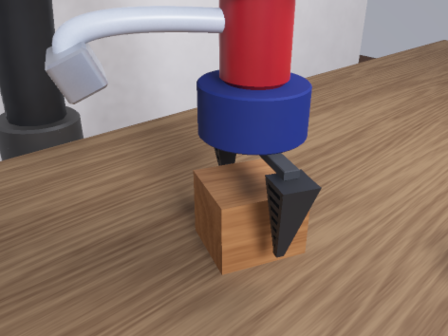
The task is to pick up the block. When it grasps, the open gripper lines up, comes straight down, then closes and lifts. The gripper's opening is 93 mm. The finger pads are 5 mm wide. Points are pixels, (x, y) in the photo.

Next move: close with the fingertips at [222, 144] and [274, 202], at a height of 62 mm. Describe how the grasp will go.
The fingers miss it, and close on air.
